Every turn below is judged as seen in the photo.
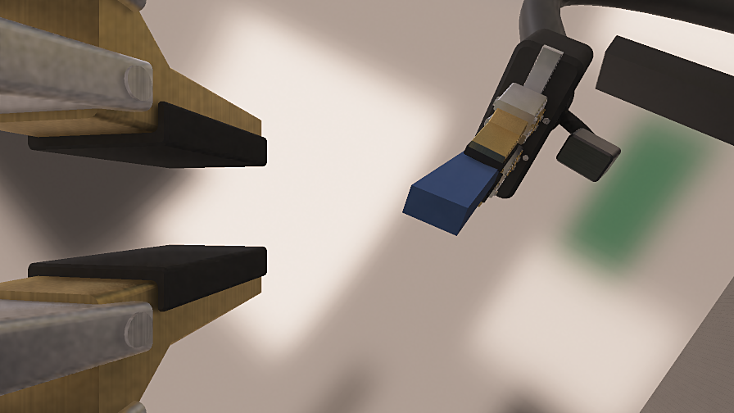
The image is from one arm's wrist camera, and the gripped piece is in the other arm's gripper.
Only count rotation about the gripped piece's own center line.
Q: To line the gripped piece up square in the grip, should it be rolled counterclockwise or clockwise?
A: clockwise
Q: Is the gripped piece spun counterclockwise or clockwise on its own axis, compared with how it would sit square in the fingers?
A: counterclockwise
